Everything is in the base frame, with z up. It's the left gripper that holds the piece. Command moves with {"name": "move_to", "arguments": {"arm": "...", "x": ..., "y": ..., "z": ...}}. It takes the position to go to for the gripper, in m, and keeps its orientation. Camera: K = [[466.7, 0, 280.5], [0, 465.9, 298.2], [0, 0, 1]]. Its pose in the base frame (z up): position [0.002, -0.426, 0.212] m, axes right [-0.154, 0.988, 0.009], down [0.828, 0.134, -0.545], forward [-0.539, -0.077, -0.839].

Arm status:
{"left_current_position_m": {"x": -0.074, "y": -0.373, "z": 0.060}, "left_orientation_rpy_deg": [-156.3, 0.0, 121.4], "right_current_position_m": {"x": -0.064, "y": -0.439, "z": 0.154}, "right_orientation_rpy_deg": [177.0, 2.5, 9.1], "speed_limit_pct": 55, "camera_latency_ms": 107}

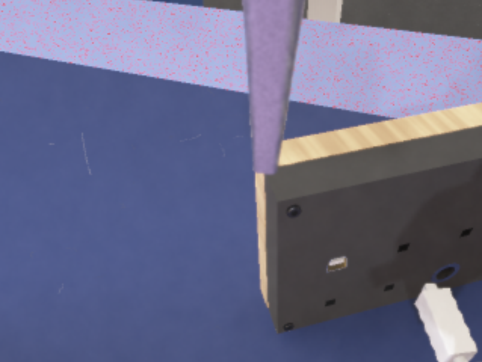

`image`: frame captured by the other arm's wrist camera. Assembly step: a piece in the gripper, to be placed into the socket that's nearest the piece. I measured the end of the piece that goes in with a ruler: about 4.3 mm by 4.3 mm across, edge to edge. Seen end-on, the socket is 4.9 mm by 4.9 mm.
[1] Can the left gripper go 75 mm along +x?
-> {"name": "move_to", "arguments": {"arm": "left", "x": 0.001, "y": -0.373, "z": 0.060}}
